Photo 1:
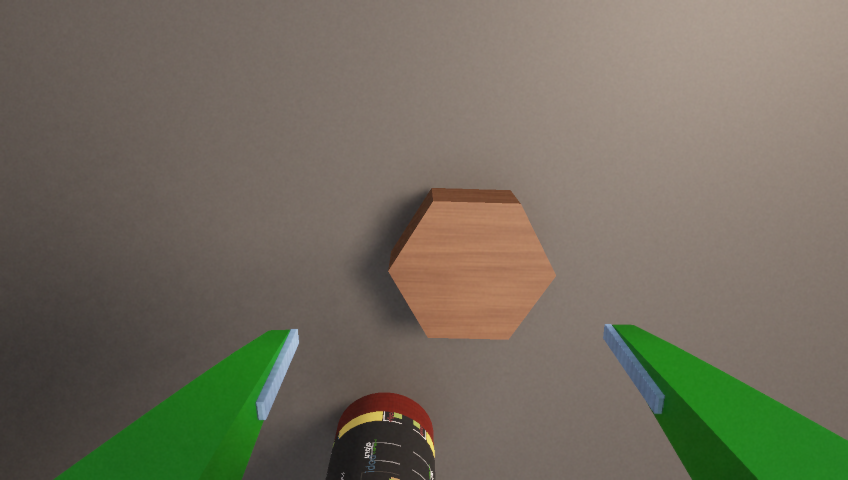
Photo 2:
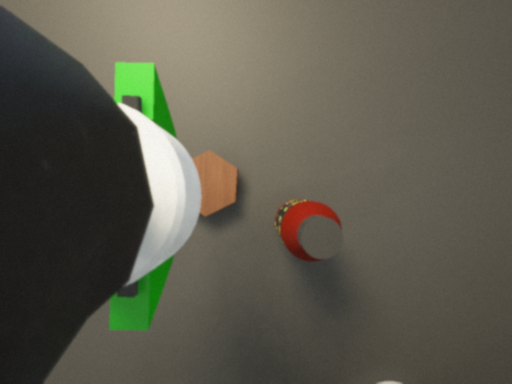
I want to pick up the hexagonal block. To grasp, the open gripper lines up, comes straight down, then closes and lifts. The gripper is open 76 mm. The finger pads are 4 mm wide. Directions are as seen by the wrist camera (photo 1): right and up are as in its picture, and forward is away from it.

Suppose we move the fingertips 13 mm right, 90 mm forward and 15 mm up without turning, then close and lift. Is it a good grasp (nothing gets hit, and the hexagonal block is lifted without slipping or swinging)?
Yes.

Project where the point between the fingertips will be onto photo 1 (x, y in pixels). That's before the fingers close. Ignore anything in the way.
[471, 259]

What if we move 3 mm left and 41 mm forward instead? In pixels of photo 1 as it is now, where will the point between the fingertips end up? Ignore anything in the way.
[435, 310]

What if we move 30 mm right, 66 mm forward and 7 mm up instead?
[523, 284]

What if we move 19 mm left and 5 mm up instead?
[375, 311]

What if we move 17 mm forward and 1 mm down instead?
[448, 326]

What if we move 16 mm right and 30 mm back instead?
[540, 359]

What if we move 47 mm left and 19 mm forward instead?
[282, 321]
